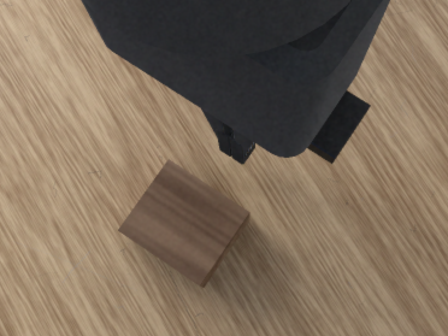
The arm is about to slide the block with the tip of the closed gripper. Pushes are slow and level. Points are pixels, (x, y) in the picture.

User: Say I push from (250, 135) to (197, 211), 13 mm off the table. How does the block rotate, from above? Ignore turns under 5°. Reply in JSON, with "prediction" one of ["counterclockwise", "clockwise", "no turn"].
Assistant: {"prediction": "no turn"}
